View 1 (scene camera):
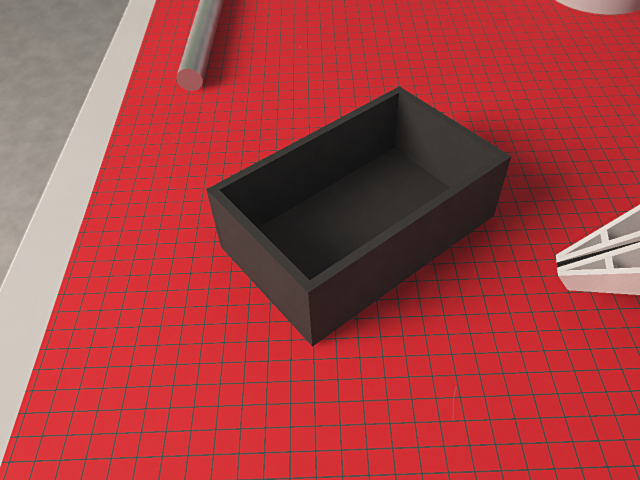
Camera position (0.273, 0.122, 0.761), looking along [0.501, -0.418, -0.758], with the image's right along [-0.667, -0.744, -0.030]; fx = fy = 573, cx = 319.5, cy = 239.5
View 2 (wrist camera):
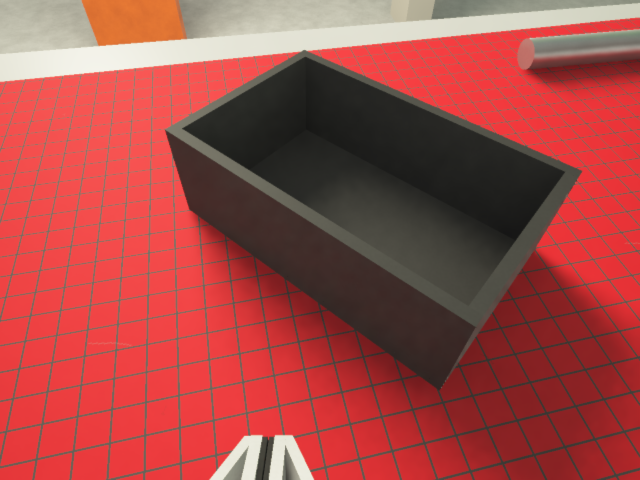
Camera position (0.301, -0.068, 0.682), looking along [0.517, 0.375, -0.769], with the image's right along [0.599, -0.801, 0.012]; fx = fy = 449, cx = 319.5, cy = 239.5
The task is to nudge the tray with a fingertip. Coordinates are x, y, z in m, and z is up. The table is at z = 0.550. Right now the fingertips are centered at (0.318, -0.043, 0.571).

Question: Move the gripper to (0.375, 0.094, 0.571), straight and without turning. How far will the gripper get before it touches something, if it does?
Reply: All the way

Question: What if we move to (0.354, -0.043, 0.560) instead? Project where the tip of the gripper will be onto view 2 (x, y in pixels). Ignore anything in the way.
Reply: (354, 358)

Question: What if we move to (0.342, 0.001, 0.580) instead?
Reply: (204, 268)
